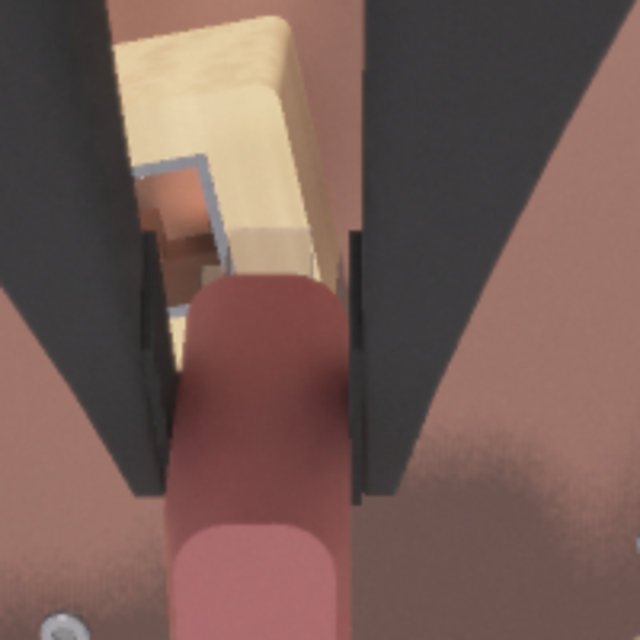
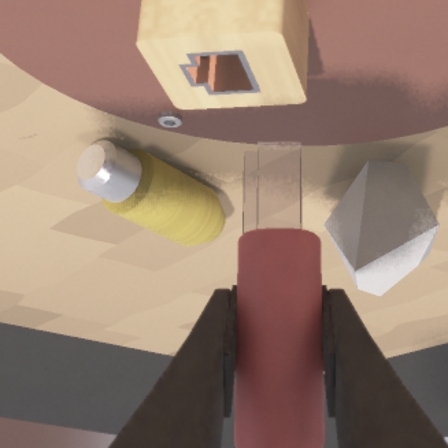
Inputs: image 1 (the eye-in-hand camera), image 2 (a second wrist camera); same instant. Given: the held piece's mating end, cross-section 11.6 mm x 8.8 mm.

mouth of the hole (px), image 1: (173, 240)
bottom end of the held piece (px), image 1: (272, 293)
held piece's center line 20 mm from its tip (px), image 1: (266, 408)
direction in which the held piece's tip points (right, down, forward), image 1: [-0.02, -0.59, 0.81]
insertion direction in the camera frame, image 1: [0.03, -0.59, 0.81]
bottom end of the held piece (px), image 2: (279, 156)
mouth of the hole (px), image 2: (224, 73)
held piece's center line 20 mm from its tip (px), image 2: (279, 279)
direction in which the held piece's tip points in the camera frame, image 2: [0.00, -0.90, 0.43]
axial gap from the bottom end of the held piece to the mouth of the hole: 15.8 mm
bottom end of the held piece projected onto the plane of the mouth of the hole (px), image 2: (283, 68)
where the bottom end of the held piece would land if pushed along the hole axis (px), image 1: (284, 214)

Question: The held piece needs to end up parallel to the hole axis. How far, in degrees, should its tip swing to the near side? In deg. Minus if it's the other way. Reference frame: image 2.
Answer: 1

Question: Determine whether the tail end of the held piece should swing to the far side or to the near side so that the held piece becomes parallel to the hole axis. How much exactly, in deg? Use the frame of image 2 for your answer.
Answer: 1 degree to the far side

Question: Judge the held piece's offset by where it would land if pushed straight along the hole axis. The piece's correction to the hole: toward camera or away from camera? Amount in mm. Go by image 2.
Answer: Away from camera, 3.0 mm.

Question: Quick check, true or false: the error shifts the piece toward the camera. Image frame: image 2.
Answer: True

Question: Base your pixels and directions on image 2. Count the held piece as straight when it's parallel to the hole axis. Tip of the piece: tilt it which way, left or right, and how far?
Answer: 3° to the right

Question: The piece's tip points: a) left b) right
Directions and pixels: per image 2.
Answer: a

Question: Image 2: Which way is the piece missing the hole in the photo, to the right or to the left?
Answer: It's missing it to the right.

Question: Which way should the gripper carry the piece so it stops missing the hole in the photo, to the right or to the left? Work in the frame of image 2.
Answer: It should carry it to the left.

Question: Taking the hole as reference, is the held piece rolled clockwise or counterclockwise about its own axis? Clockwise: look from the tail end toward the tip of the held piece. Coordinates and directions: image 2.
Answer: clockwise

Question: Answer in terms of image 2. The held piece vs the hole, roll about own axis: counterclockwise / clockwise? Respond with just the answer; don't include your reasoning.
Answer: clockwise

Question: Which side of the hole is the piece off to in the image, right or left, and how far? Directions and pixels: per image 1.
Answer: Right, 9.0 mm

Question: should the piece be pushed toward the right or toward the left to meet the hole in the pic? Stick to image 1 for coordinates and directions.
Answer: toward the left

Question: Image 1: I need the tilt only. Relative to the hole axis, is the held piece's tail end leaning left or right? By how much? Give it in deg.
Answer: 2 degrees right
